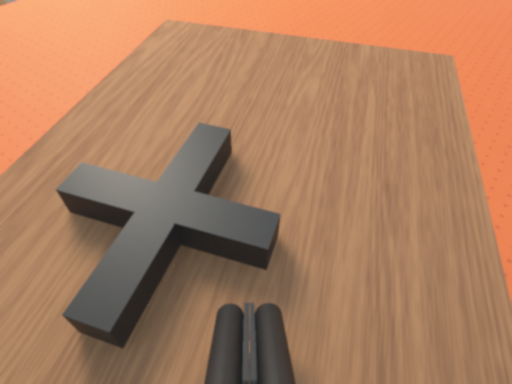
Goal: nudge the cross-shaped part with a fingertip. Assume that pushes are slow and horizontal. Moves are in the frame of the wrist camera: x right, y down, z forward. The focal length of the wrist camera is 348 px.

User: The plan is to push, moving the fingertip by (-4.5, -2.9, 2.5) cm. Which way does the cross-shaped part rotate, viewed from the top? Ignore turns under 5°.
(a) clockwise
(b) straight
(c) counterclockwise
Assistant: a
